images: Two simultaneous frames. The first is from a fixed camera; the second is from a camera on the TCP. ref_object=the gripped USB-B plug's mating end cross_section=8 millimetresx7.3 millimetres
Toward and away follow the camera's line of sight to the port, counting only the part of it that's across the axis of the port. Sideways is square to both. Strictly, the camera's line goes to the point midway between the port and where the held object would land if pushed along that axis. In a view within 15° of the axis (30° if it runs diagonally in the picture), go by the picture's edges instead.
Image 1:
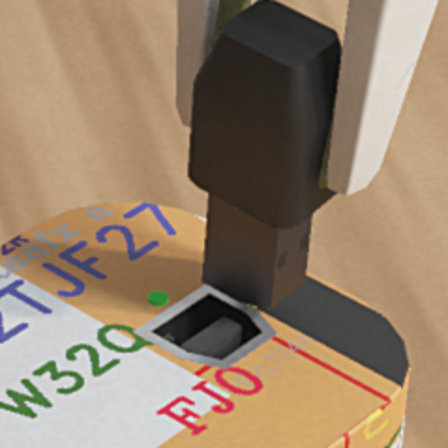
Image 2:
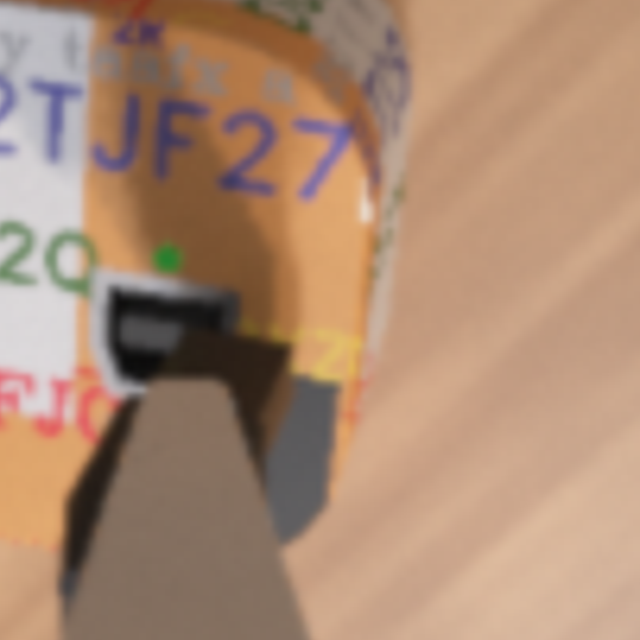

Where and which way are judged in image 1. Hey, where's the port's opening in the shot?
(211, 329)
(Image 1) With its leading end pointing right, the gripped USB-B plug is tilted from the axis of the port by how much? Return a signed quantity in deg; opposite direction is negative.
-1
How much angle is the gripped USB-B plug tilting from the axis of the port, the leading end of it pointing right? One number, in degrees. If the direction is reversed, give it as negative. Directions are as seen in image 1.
-1
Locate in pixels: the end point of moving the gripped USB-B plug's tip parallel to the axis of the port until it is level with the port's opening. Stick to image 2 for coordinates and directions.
(247, 359)
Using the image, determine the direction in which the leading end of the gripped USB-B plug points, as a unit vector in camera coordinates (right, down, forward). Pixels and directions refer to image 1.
[-0.08, 0.72, 0.69]
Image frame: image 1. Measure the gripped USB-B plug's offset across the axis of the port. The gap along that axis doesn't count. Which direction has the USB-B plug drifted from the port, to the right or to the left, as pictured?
It has drifted to the right.
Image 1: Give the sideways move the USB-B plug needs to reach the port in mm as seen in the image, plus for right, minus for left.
-4.1 mm
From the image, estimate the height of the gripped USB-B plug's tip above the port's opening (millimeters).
2.7 mm
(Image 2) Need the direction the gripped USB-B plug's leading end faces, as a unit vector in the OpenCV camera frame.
[0.27, -0.49, 0.83]
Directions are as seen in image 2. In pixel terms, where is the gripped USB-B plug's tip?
(240, 376)
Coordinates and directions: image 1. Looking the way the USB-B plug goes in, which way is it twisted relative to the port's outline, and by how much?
Counterclockwise, 4°
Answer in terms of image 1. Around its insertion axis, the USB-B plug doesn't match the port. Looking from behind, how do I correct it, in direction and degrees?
Clockwise by 4°
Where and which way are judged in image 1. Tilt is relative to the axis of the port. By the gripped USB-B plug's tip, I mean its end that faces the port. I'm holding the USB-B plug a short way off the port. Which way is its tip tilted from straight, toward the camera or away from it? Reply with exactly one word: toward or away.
away
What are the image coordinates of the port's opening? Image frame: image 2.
(162, 341)
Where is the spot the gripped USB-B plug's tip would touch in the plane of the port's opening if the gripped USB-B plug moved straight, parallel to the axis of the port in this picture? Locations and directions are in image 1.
(256, 302)
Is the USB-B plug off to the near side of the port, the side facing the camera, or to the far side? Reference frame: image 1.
far
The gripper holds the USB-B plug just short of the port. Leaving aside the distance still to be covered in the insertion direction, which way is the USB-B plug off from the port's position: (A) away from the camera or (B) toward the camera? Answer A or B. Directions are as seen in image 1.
A
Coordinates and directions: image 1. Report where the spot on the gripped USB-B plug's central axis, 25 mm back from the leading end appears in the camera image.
(276, 70)
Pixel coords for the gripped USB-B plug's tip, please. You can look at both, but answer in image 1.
(257, 279)
